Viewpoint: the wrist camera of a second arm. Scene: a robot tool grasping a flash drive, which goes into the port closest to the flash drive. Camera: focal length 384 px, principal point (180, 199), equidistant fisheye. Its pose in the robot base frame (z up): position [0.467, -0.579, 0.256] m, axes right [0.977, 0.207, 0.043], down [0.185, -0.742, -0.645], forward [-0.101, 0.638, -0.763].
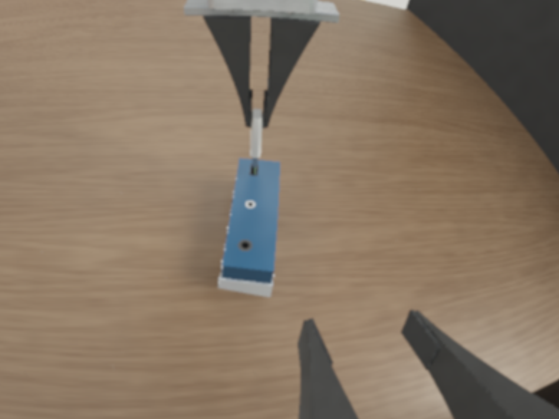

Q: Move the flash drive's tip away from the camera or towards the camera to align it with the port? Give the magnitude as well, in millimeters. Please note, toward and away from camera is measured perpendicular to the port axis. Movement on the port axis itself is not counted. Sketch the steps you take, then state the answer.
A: Leading end at (254, 162), port at (254, 169)
Gap along the axis ≈ 9.4 mm
Pushed straight in, it lands at (254, 170)
Its miss has a component of 0.6 px towards the camera
Scale that way ≈ 0.83 px/mm
Offset = 0.6 / 0.83 = 0.7 mm
So: 0.7 mm away
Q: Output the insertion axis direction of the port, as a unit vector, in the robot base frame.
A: [0.13, 0.00, -0.99]
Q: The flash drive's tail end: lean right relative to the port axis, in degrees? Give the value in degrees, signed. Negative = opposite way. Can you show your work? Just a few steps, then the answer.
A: Leading end at (254, 162)
30 mm back along its center line: (256, 134)
If it were straight, that would be at (256, 133)
The difference has a component of 0.4 px left
At about 1.3 px/mm, that's 0.4 / 1.3 = 0.3 mm
Its tail end leans asin(0.3 / 30) = 1° that way, so its leading end points right
So: -1
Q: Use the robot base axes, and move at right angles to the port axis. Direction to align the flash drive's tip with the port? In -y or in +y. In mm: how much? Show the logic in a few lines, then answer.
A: Move right ≈ 0.0 mm, along [0.99, 0.02, 0.13]
Move away from the camera ≈ 0.8 mm, along [-0.02, 1.00, 0.00]
y: 0.0 × 0.02 + 0.8 × 1.0 = 0.8 mm
So: 0.8 mm +y
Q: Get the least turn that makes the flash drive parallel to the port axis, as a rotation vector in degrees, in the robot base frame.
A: [-1, 1, 0]
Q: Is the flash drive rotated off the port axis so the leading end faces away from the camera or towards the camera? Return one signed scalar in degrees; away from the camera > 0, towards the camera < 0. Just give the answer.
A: 1
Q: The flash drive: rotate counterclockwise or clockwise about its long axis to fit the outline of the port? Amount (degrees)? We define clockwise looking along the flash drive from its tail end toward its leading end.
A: Hard to tell from this view: probably between 8° clockwise and 26° counterclockwise. A closer look or another angle would help.
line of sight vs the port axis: 46°
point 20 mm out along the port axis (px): (255, 151)
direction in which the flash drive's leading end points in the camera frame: [0.10, 0.65, 0.75]
